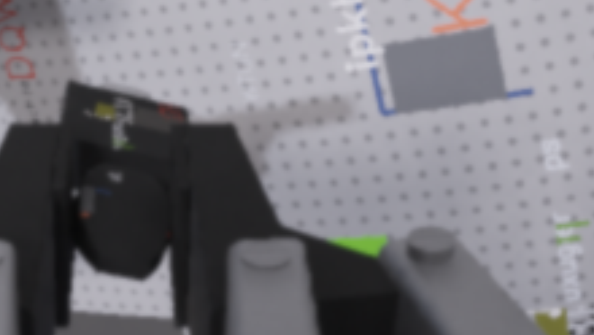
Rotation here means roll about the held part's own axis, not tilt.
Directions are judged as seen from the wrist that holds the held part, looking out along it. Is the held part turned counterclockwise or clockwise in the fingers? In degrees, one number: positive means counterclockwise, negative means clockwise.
-15

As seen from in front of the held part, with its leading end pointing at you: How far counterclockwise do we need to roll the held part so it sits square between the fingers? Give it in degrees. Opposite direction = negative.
-15

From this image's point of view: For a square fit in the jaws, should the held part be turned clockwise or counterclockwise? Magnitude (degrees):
Counterclockwise, 15°

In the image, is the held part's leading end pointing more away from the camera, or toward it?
Away
